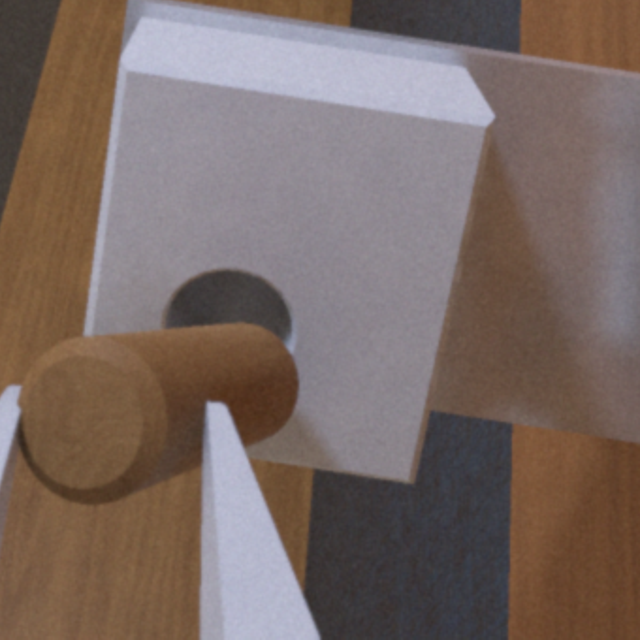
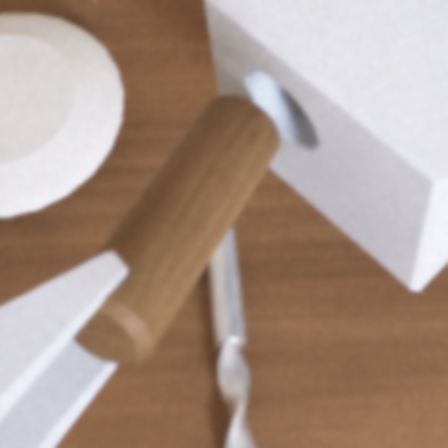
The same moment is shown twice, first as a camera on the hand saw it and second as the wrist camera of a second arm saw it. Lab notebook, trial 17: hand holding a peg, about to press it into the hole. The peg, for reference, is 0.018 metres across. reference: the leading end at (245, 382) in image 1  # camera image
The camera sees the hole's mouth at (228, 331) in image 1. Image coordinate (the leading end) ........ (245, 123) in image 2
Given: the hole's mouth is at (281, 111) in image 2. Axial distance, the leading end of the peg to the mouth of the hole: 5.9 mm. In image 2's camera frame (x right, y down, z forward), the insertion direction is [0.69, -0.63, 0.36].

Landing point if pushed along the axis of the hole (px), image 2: (264, 106)

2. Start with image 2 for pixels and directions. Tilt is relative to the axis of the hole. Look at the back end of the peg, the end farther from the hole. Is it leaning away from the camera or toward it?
Toward it

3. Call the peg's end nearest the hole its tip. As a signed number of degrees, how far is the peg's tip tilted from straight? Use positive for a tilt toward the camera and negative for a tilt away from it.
-26°
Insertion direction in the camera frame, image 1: [0.05, -0.28, 0.96]
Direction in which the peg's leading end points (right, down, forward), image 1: [0.32, 0.13, 0.94]
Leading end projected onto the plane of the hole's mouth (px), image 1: (246, 364)
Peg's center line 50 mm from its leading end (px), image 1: (119, 412)
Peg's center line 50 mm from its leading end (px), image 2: (130, 292)

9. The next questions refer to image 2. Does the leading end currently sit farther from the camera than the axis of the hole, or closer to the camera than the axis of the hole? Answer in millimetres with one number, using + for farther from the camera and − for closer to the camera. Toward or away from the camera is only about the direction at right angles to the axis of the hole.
5

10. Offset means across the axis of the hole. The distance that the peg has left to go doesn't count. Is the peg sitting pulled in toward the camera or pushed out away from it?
Pushed out away from the camera, 5 mm.
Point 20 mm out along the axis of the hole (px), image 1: (223, 393)

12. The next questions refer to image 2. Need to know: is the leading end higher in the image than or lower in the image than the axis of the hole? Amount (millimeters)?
Higher, 3 mm

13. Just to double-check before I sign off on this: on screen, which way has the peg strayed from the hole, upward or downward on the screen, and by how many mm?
Upward, 3 mm

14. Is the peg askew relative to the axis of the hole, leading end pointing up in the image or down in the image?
Up

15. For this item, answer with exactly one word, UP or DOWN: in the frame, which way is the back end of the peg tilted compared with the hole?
DOWN
